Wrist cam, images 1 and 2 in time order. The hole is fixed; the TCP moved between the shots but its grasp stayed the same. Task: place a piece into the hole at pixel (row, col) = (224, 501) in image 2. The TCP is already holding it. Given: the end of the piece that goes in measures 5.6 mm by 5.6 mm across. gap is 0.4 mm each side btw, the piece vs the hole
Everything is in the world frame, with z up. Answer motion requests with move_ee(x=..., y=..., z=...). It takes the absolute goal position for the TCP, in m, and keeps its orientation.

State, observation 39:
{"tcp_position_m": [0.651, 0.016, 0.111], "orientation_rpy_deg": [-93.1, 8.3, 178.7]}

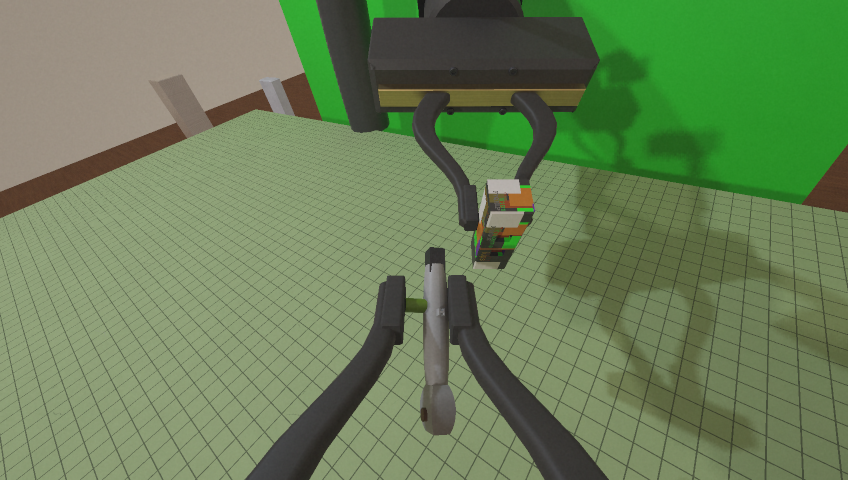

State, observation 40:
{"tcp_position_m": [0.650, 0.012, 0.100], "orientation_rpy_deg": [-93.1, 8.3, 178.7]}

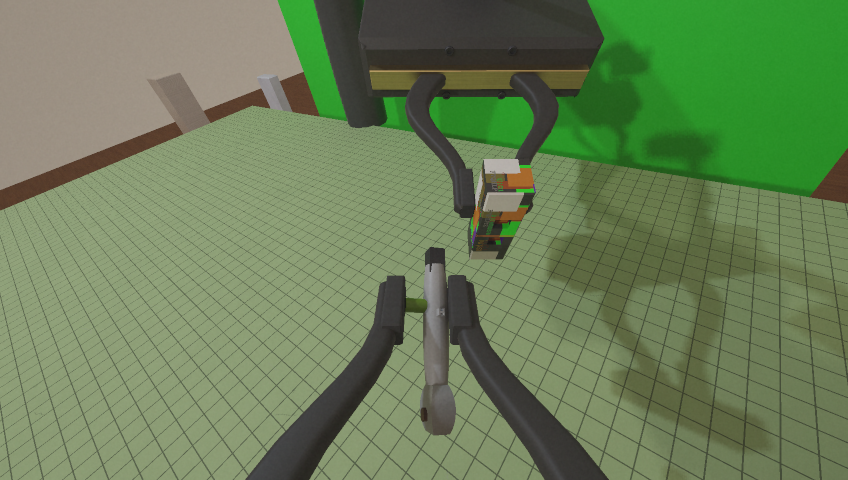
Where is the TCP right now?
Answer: [0.650, 0.012, 0.100]

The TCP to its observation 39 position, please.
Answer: move_ee(x=0.651, y=0.016, z=0.111)
